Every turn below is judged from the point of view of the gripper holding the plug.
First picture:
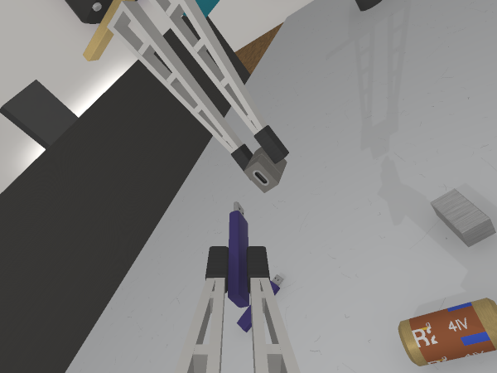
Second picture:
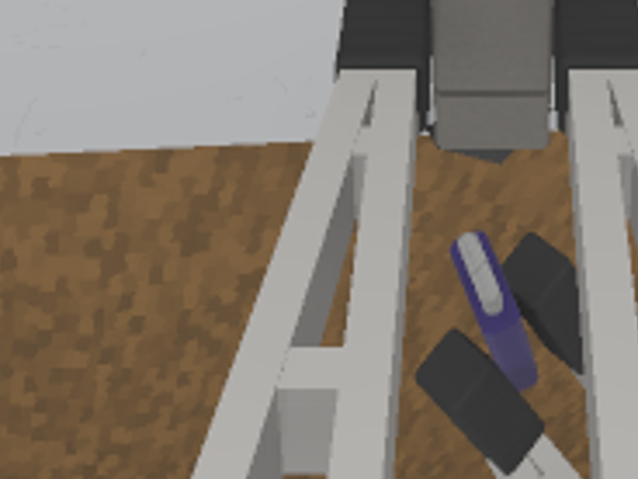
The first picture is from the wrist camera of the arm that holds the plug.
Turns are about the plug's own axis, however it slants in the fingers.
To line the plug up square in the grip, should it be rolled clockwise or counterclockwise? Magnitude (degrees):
25° clockwise
